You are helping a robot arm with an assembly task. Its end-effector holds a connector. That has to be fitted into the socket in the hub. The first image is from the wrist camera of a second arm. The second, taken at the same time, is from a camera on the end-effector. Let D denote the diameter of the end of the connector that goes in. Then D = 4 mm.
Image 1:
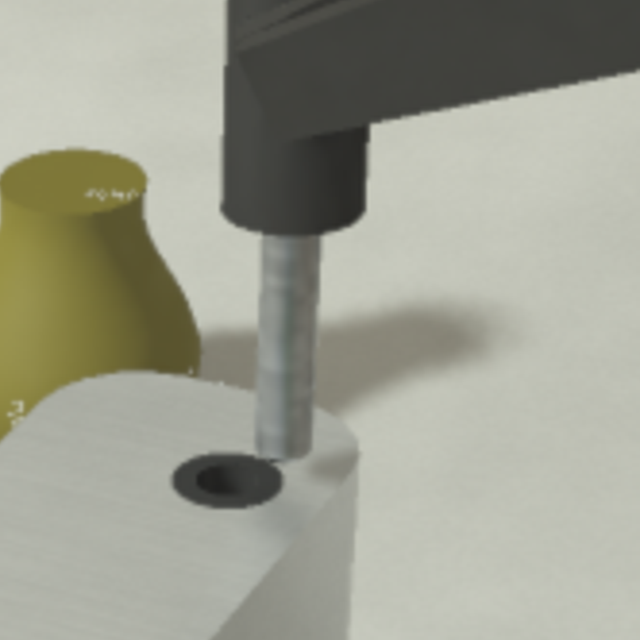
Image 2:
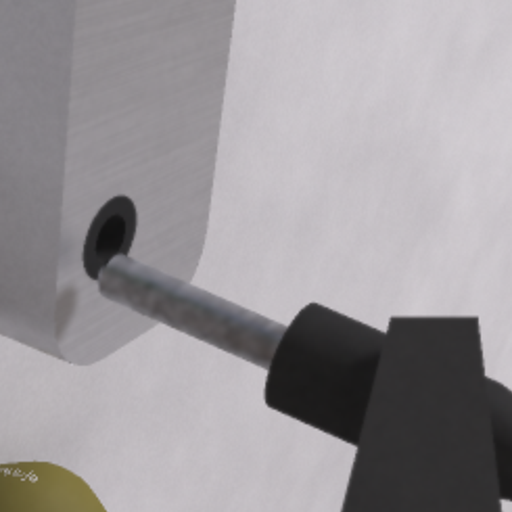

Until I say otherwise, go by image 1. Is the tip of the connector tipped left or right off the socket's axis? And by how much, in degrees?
0°
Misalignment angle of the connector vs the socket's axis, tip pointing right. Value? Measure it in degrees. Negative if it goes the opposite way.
0
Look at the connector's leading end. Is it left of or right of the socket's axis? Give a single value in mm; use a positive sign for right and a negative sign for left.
+4
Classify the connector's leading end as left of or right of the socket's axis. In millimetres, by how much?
Right, 4 mm
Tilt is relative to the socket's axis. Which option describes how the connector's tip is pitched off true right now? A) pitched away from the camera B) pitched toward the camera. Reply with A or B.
B
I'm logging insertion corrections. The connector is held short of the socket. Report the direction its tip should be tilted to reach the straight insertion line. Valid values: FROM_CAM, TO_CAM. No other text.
FROM_CAM
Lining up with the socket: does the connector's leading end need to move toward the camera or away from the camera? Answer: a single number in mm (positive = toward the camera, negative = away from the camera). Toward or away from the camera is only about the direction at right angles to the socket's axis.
0
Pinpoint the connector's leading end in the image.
x=282, y=454
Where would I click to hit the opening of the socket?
x=227, y=480
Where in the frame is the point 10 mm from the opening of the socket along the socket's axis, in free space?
x=231, y=353
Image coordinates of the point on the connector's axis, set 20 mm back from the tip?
x=293, y=180
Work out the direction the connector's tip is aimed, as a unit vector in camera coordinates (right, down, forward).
[0.06, 0.84, 0.54]
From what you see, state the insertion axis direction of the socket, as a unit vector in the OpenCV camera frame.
[0.07, 0.80, 0.59]
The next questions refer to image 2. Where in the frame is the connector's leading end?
x=107, y=272
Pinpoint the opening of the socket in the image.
x=110, y=238
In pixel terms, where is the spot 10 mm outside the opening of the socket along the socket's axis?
x=209, y=276
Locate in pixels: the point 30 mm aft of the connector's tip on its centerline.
x=423, y=412
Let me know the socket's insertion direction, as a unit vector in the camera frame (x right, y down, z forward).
[-0.91, -0.35, 0.22]
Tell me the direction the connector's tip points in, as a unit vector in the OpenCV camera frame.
[-0.90, -0.39, 0.17]
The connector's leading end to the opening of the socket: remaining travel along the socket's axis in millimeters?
2 mm
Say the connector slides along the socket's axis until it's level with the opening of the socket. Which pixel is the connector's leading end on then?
x=84, y=264
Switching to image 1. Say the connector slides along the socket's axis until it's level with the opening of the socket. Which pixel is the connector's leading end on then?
x=281, y=483
